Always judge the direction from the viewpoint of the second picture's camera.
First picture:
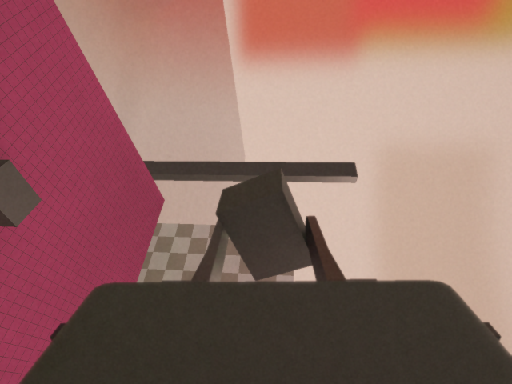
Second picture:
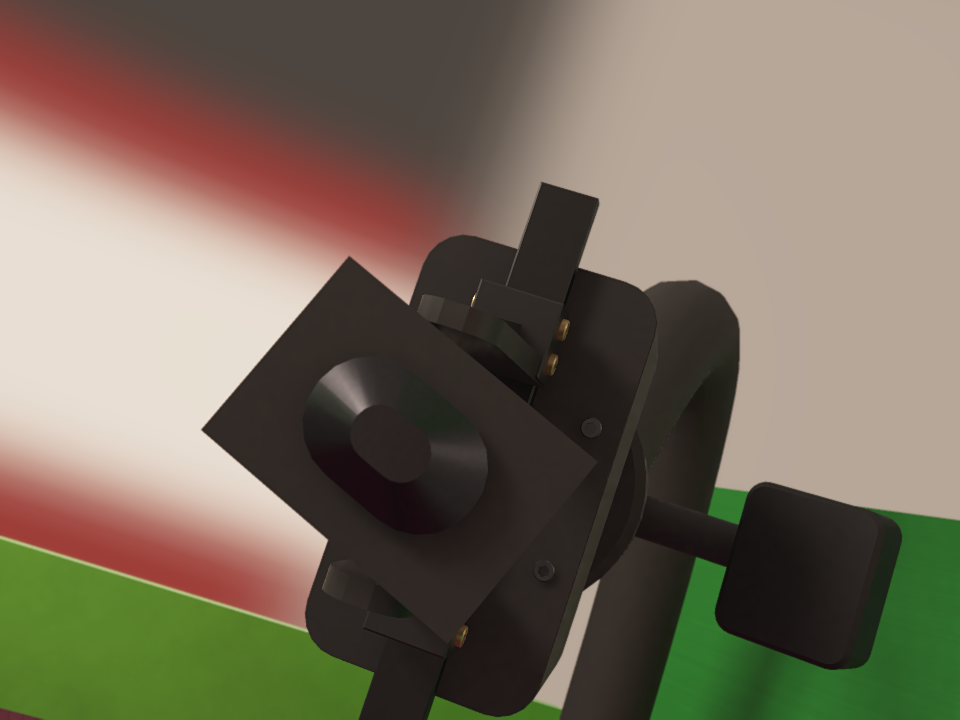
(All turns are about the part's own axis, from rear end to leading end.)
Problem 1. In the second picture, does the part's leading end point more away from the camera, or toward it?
Toward
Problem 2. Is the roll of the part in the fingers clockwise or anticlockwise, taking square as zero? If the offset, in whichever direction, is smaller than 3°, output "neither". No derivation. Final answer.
Clockwise
